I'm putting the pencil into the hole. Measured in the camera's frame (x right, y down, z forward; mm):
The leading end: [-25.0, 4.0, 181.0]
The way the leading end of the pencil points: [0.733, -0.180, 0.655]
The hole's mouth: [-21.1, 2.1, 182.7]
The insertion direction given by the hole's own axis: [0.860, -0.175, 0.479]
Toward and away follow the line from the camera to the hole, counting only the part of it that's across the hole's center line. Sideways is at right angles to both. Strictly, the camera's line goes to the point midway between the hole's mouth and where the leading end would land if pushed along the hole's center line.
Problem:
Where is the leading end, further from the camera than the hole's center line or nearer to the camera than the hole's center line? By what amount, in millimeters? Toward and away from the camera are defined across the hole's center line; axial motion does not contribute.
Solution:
further, 1 mm
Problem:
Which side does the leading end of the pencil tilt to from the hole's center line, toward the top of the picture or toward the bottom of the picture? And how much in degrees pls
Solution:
up, 1.6°
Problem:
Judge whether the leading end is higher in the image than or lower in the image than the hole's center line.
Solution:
lower
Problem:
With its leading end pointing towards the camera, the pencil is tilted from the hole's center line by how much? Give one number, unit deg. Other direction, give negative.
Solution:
-12.4
